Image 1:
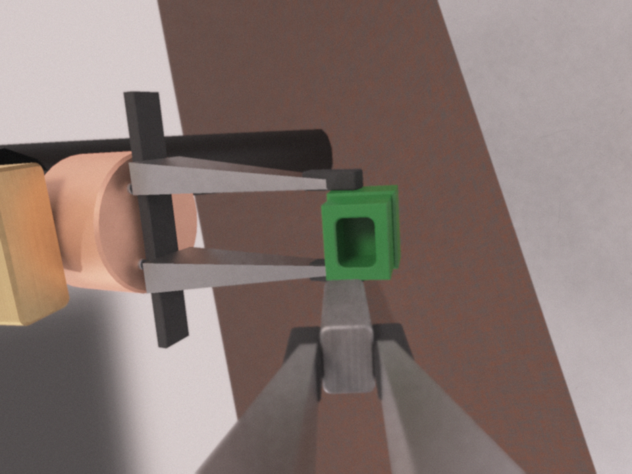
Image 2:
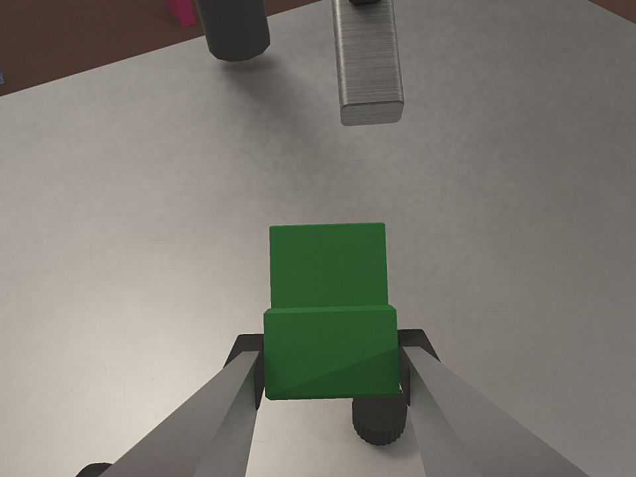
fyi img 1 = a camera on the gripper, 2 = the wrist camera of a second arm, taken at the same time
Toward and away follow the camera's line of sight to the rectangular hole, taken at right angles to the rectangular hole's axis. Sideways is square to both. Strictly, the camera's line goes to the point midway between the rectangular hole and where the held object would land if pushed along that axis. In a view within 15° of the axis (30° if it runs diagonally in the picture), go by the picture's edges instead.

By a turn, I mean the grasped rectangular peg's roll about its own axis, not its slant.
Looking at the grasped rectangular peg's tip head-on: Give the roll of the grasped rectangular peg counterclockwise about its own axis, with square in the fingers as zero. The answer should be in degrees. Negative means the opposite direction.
0
